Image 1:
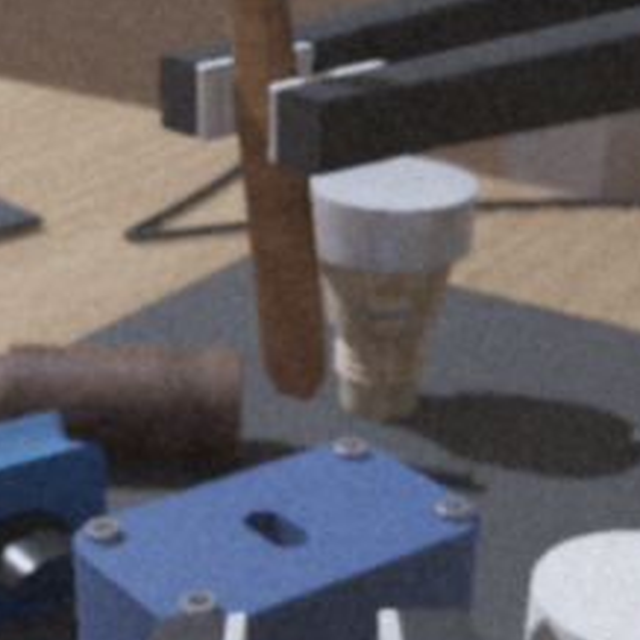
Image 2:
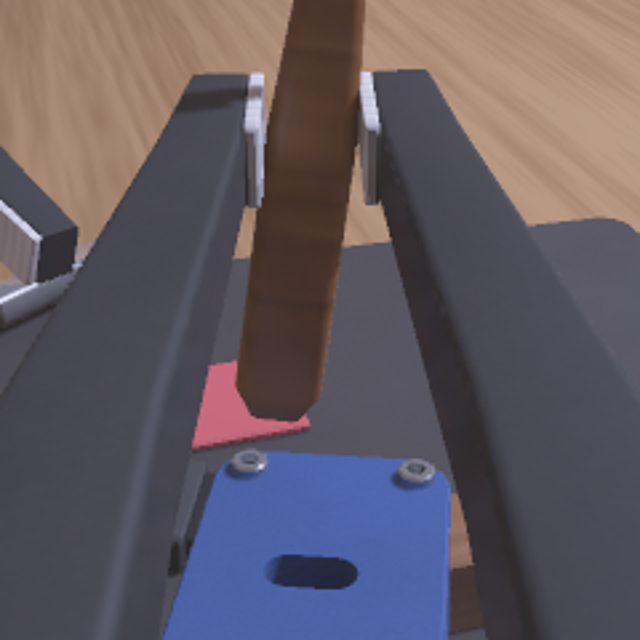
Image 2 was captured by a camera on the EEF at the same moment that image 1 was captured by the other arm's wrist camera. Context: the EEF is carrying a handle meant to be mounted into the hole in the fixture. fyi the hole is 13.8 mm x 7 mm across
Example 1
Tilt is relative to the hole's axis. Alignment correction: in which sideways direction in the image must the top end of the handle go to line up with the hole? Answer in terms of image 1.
Right
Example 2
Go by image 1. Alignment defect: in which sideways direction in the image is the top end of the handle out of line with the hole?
Left
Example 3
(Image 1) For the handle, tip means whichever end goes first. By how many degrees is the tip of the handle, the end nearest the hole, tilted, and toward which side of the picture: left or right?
7° to the right
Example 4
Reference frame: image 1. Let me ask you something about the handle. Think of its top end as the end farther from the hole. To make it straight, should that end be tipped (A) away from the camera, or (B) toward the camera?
B
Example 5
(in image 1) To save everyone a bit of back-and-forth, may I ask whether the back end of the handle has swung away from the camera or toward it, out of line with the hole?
Away
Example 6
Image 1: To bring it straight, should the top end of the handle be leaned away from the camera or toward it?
Lean it 5 degrees toward the camera.
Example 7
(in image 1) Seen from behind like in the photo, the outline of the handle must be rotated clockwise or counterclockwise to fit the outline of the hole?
clockwise
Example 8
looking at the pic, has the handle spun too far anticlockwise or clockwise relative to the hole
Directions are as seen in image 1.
anticlockwise
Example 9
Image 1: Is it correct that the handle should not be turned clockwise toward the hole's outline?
No
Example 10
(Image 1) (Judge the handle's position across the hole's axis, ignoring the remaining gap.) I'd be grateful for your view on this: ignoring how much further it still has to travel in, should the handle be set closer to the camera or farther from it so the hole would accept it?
farther
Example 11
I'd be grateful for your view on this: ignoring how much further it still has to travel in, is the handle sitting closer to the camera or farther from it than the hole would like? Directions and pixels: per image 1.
closer
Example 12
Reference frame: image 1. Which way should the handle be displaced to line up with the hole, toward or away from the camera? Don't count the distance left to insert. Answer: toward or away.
away
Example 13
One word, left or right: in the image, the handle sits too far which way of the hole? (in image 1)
right
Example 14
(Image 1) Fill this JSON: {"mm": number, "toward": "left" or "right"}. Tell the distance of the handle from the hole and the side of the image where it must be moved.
{"mm": 2.9, "toward": "left"}
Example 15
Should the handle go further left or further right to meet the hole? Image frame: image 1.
left
